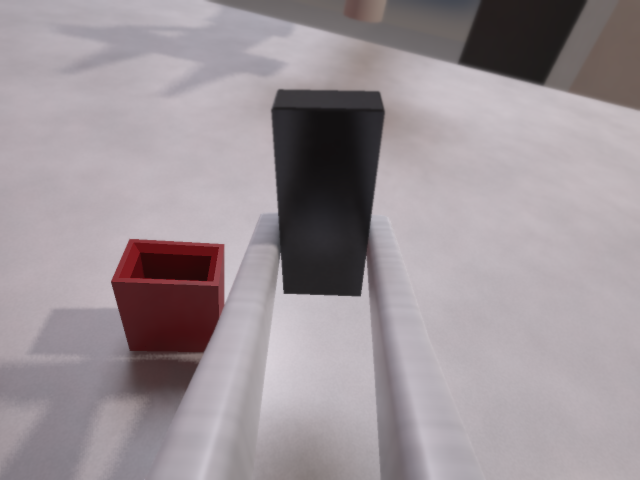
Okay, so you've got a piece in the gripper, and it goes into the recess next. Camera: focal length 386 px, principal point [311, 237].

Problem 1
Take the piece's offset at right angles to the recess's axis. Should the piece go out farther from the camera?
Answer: Yes

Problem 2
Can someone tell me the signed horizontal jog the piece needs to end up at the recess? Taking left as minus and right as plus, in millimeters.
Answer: -39.7 mm

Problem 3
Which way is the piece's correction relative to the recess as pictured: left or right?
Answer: Left

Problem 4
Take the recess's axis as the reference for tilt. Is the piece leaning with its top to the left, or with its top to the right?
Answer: Top to the left

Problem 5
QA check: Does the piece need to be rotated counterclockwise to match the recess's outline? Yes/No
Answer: Yes
